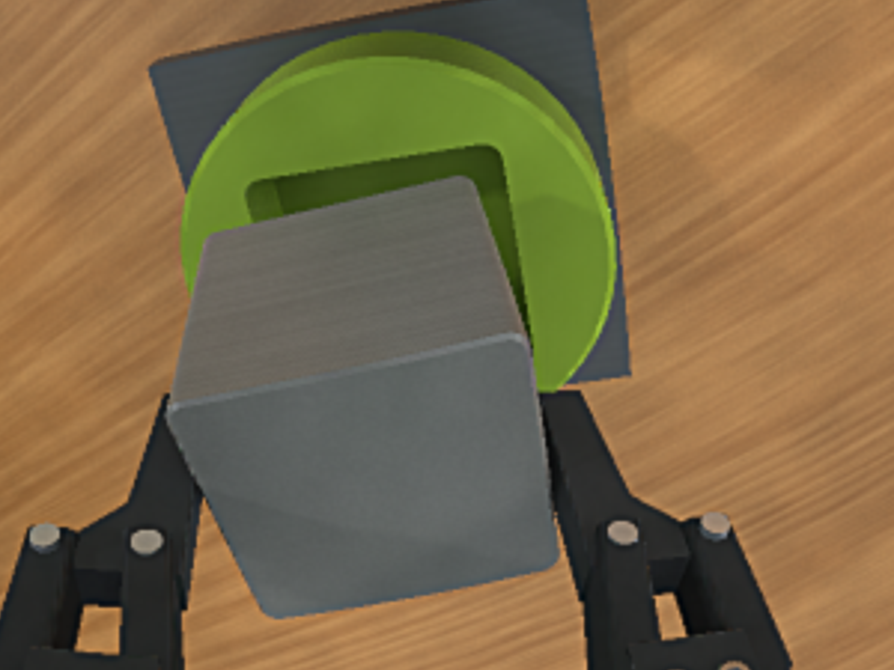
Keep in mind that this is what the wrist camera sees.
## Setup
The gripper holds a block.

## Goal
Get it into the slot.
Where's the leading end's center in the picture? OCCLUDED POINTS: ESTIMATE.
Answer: (365, 316)

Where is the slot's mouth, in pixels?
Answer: (393, 279)

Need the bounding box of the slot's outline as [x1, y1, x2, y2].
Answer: [240, 141, 536, 392]

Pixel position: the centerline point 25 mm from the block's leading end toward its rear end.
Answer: (372, 394)

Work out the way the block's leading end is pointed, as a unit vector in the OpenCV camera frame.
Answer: [0.00, -0.45, 0.89]

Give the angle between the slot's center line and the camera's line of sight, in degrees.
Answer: 30

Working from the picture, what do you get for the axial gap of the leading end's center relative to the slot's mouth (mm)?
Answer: 13.4

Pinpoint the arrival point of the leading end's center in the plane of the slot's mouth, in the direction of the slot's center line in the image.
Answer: (374, 284)

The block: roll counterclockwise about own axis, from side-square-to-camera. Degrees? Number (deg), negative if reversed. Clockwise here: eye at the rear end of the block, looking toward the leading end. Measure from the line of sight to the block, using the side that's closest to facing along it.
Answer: 9

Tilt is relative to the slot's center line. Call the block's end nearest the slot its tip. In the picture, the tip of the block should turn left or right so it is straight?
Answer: right

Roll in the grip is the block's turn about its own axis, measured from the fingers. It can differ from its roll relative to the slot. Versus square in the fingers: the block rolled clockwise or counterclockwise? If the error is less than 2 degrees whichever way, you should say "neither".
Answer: Counterclockwise

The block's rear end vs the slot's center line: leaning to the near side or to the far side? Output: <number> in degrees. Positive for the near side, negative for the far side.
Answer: 0

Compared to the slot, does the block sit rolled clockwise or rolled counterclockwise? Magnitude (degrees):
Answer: 1 degree counterclockwise

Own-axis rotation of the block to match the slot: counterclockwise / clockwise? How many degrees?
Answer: 1 degree clockwise

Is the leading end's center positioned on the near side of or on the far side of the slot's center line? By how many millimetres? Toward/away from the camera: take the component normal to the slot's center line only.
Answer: 2.5 mm to the far side

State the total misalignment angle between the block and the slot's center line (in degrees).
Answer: 11
